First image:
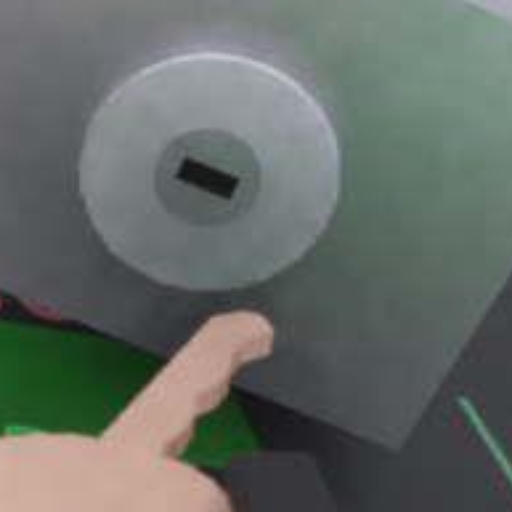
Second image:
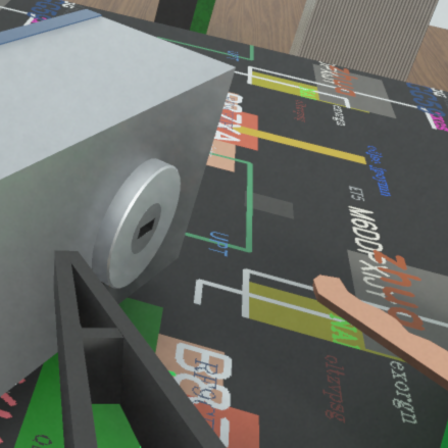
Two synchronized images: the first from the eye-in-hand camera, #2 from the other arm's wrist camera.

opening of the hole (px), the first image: (207, 178)
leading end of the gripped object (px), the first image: (251, 324)
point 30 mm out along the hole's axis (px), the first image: (192, 307)
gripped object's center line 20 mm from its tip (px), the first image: (182, 403)
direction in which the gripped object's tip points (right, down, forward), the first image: [0.45, -0.40, 0.80]
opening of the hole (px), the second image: (146, 228)
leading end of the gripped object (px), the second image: (316, 281)
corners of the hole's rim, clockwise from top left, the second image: (140, 227), (155, 217), (152, 229), (136, 239)
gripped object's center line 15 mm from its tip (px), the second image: (380, 324)
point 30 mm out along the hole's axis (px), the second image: (274, 292)
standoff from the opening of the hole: 35.8 mm
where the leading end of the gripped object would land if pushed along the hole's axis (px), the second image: (160, 206)
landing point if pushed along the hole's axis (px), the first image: (260, 166)
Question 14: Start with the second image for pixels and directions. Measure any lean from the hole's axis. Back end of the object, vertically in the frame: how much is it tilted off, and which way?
8°, down
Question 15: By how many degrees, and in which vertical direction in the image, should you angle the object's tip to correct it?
8° down
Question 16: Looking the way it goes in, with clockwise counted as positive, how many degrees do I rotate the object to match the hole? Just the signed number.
+19
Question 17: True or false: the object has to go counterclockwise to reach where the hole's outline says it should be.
False.
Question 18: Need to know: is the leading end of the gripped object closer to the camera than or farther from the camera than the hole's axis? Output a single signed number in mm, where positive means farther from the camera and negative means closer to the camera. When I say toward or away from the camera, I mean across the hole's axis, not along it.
2.2
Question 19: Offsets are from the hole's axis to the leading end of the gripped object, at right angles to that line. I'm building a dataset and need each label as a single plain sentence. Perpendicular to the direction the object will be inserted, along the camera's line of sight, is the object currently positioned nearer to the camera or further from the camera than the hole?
It is positioned further from the camera.
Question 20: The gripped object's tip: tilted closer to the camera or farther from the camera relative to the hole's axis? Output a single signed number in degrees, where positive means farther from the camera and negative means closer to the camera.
16
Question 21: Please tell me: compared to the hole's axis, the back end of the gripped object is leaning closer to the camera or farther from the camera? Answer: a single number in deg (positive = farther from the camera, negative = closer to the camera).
-16
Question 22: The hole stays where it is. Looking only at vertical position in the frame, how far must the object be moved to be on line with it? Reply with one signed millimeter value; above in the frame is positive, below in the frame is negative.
-5.7 mm
